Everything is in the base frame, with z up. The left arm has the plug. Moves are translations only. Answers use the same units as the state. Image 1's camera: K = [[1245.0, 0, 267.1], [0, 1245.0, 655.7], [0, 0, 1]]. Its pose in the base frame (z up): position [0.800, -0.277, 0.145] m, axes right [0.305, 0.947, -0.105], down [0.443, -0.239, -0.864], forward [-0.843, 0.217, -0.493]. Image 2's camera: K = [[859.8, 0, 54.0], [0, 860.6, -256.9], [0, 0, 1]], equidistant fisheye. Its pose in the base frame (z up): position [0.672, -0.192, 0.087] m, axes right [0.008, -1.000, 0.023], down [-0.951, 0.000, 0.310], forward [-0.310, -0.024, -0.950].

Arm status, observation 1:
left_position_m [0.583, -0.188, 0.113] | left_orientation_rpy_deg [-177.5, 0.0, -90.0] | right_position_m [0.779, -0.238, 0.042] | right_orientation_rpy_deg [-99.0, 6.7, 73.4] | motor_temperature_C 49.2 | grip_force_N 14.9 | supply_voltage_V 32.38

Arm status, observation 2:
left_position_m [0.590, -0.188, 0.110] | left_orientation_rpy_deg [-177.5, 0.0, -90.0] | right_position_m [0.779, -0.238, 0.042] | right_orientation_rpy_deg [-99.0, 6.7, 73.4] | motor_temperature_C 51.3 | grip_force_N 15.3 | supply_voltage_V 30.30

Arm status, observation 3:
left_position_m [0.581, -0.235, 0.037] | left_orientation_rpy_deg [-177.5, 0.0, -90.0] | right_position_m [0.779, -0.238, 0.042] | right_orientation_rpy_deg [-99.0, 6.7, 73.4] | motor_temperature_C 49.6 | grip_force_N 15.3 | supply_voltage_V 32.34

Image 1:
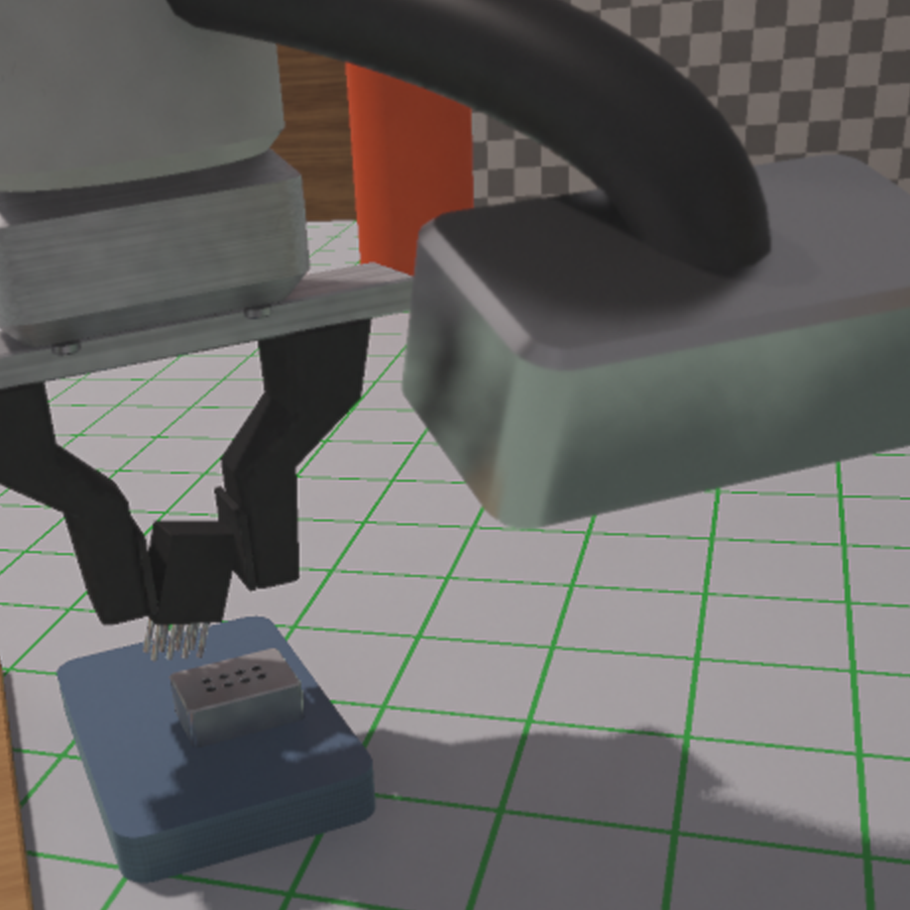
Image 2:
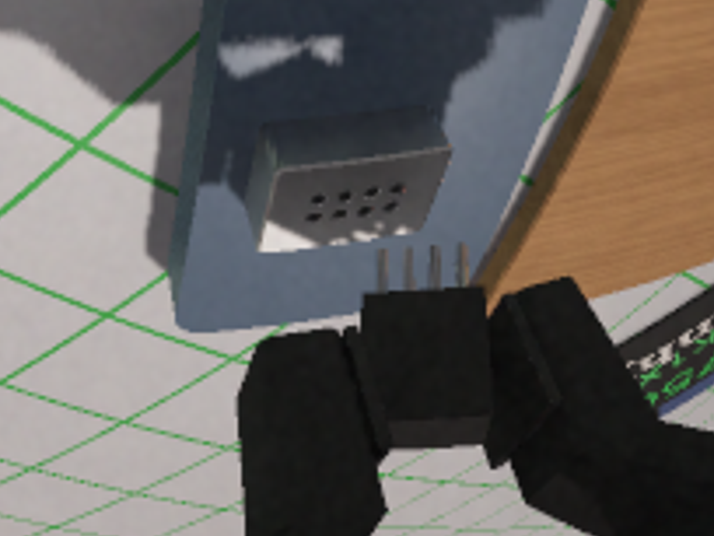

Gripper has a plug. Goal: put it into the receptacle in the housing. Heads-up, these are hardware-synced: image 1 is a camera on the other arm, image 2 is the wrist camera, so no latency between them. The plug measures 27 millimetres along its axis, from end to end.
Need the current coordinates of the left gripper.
[0.581, -0.235, 0.037]

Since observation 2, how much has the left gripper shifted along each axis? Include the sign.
[-0.009, -0.047, -0.073]

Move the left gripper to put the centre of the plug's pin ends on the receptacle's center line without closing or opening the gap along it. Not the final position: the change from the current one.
[0.008, 0.010, 0.000]
